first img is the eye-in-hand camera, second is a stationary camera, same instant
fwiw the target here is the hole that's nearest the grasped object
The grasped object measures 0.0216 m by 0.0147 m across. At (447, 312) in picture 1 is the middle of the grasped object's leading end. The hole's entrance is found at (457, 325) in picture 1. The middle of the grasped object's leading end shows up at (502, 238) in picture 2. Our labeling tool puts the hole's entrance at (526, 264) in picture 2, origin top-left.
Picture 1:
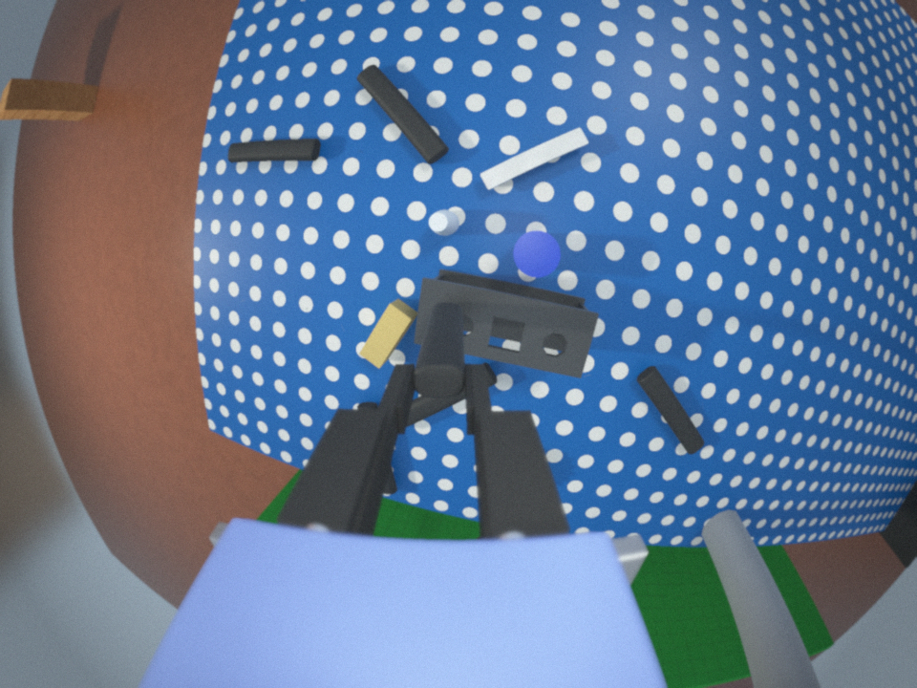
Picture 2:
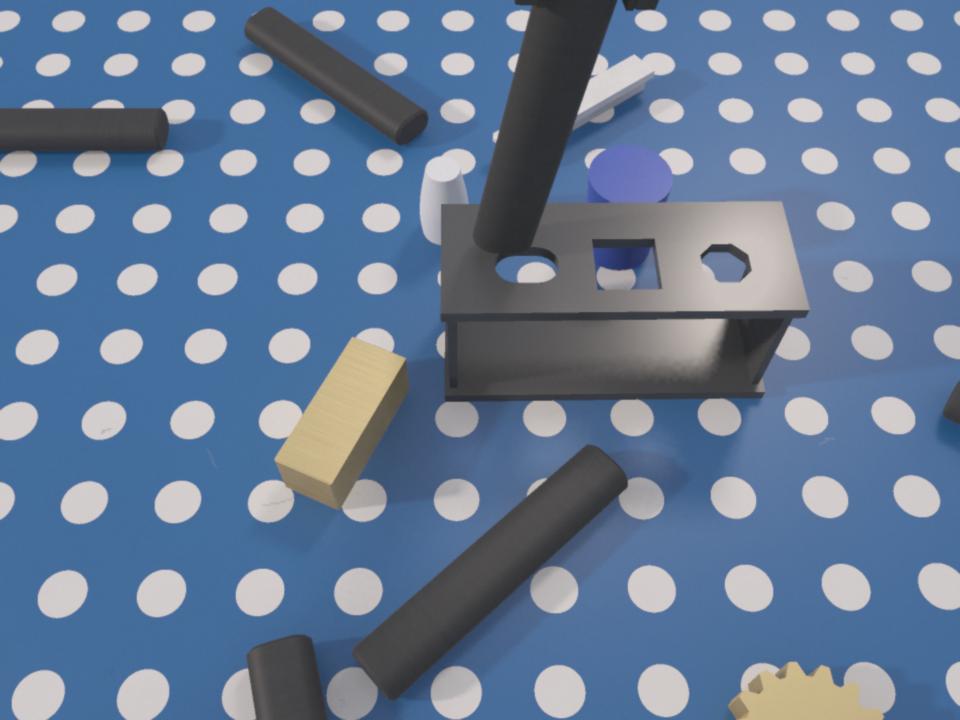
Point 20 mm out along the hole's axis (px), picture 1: (452, 332)
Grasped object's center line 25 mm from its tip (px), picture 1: (445, 322)
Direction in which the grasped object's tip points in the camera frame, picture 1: [0.00, -0.33, 0.94]
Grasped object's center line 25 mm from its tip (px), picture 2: (517, 189)
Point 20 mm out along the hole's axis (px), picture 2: (530, 226)
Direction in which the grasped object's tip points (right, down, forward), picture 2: [-0.18, 0.53, 0.83]
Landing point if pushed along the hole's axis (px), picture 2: (501, 246)
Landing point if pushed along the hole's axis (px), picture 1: (448, 311)

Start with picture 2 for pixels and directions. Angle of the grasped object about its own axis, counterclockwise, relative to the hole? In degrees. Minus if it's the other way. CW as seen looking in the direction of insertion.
9.1

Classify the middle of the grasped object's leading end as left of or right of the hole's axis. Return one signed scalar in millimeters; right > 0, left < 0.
-9.1

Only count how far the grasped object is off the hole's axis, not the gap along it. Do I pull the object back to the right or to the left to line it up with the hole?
right

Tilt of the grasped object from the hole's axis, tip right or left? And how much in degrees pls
Left, 9.6 deg

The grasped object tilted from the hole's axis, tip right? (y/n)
No

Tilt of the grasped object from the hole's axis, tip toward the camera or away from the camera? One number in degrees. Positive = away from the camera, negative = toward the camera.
-1.0

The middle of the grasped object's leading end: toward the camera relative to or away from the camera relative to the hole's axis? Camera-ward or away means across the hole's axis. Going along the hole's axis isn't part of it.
Away

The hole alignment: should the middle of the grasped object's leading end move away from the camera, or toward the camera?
Toward
